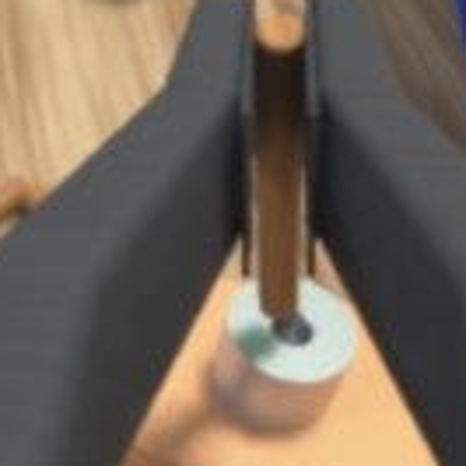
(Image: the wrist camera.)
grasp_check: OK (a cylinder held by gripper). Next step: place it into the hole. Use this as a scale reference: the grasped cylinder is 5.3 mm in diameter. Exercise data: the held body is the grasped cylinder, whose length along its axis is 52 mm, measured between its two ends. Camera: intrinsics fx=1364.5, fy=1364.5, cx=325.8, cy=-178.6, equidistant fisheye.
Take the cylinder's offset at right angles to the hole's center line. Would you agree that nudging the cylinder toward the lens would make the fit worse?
Yes
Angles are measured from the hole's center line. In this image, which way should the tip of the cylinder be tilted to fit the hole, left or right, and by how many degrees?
Left, 11 degrees
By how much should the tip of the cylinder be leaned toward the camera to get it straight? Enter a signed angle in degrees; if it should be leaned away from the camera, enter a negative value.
11°
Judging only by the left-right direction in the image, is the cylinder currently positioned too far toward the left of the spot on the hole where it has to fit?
Yes
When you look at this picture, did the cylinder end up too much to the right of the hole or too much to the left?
left
